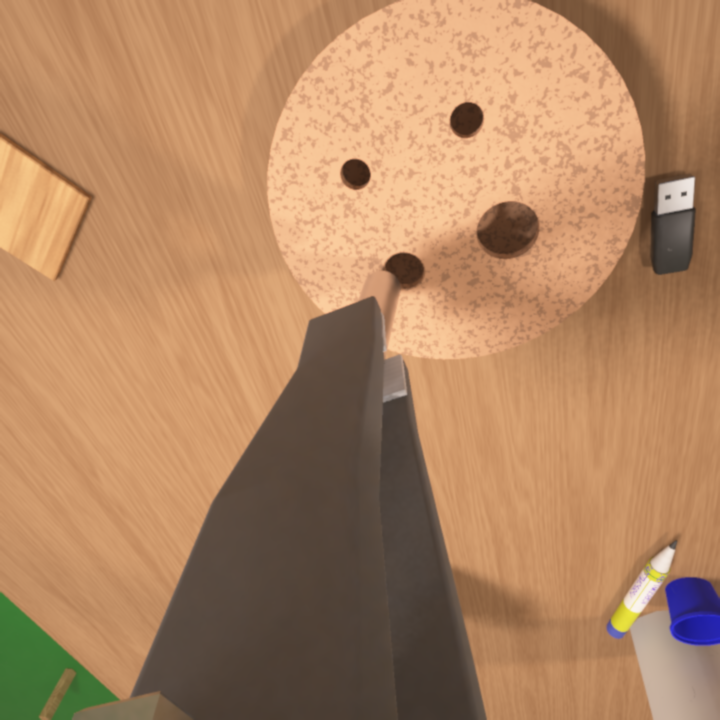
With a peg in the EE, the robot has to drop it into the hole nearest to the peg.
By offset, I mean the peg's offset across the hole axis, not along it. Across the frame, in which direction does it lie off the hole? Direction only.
left
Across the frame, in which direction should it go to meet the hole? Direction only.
right
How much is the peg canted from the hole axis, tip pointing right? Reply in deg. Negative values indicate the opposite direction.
1
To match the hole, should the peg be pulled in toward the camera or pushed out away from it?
Pulled in
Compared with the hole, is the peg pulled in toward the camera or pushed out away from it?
Pushed out
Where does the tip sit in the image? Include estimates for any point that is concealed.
[382, 286]
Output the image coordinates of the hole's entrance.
[403, 271]
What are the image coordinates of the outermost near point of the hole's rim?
[407, 253]
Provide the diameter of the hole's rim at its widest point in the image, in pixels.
40 px
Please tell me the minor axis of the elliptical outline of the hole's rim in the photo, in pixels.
36 px
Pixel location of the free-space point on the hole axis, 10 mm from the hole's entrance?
[401, 283]
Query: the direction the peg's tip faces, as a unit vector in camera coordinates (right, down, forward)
[0.17, -0.57, 0.81]
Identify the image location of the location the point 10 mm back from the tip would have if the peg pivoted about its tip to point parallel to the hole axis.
[379, 299]
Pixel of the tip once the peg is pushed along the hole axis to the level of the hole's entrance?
[384, 276]
